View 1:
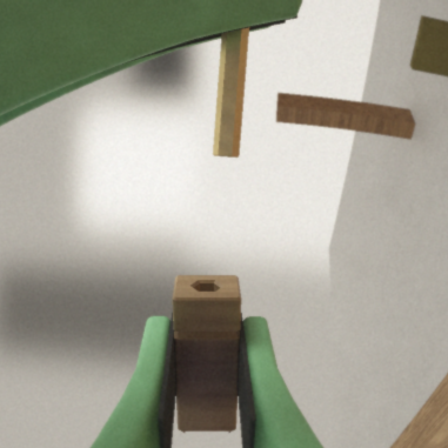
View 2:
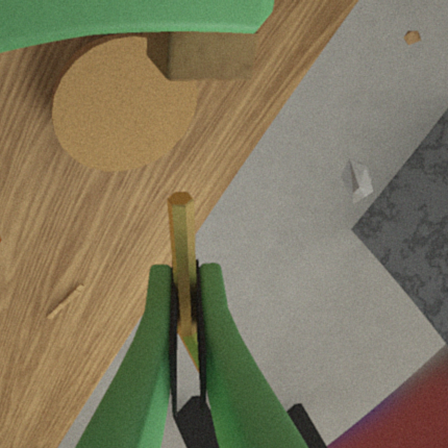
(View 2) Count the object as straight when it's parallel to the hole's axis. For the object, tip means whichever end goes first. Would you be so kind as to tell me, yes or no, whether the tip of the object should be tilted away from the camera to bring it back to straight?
Yes
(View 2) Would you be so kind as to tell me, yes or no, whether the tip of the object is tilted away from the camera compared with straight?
No
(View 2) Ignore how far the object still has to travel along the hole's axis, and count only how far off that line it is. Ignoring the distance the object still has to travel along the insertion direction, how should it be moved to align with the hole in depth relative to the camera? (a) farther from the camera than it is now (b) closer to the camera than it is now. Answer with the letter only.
b
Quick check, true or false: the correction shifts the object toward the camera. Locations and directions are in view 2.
True
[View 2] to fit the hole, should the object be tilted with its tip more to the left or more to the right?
right
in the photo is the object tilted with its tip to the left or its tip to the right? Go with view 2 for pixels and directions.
left
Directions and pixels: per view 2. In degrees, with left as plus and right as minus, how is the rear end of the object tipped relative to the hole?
-6°
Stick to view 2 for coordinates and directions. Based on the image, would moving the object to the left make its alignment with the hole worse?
Yes
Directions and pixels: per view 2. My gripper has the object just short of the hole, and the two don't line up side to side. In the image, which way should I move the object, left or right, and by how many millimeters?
Right, 1 mm
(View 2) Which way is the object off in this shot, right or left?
It's off to the left.
